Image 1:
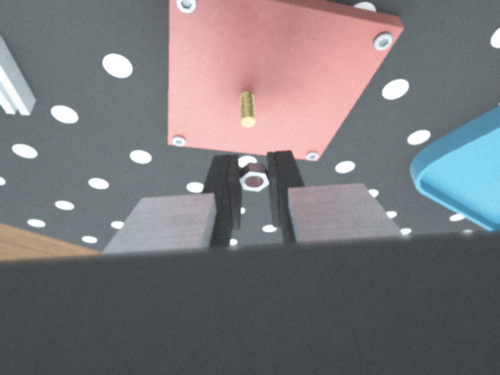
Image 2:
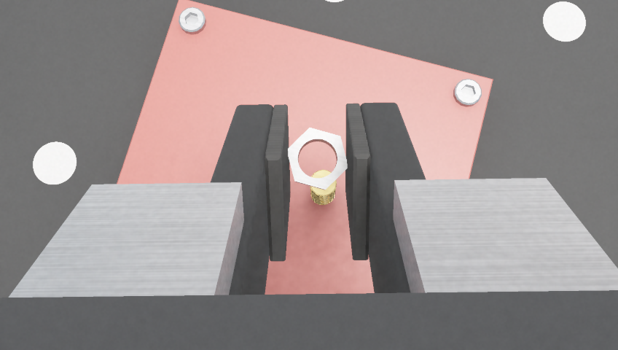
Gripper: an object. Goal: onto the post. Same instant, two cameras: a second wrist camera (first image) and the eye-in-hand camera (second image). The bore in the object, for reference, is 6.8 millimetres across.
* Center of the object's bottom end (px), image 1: (253, 171)
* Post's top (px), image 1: (248, 122)
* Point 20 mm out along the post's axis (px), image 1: (249, 161)
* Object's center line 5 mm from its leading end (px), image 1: (254, 181)
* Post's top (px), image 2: (323, 182)
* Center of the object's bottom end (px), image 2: (317, 160)
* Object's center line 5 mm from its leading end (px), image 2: (317, 158)
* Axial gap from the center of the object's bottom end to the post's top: 24 mm
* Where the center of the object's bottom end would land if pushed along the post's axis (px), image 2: (317, 183)
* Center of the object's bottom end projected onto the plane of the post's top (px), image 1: (251, 121)
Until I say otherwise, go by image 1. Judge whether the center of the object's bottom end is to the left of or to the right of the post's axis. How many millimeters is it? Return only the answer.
Right, 1 mm
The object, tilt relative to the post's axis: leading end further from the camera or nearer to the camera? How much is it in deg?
Further, 8°
